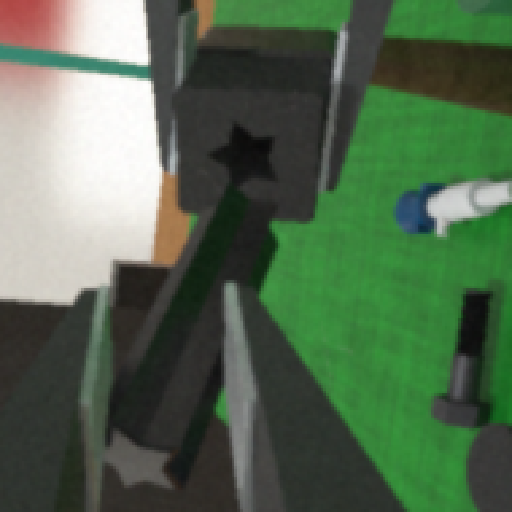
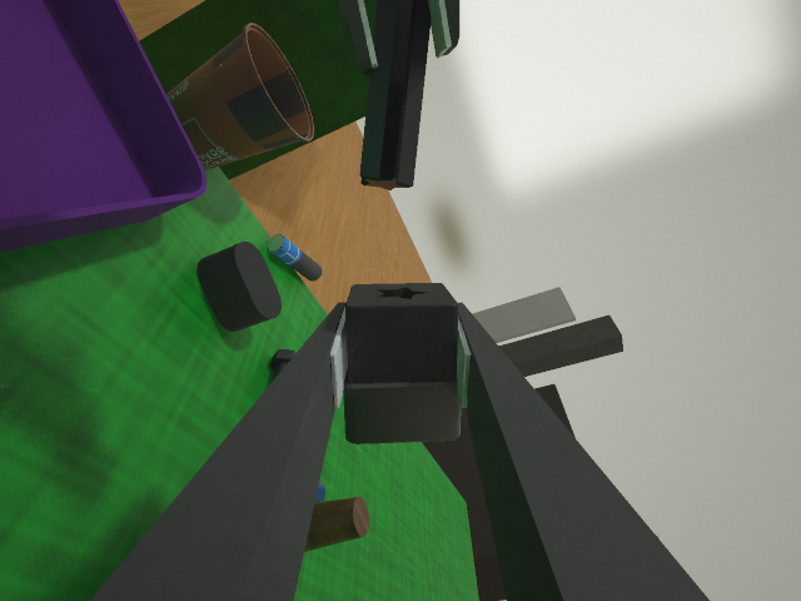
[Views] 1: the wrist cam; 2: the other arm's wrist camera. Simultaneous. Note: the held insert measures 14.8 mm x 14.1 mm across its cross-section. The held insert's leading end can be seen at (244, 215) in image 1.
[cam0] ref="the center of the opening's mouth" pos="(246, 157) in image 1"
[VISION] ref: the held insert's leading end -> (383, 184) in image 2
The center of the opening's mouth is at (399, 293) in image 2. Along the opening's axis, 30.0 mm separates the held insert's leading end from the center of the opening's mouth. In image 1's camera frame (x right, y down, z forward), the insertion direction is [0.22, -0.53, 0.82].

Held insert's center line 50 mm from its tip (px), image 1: (144, 439)
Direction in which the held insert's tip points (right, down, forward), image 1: [0.33, -0.66, 0.67]
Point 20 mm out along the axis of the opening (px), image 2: (399, 222)
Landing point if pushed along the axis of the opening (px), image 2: (385, 295)
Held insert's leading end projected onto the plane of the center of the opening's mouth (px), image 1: (266, 147)
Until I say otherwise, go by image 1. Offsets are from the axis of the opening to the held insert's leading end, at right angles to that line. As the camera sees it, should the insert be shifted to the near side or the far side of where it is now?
the far side
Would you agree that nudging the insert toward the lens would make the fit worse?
Yes
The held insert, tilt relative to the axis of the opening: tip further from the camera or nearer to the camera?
Nearer
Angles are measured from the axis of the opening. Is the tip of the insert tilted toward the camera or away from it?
toward
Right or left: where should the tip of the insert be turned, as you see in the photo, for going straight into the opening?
left
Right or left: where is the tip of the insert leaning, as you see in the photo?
right
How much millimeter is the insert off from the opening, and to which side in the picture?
3.3 mm to the right
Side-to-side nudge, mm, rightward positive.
-3.3 mm
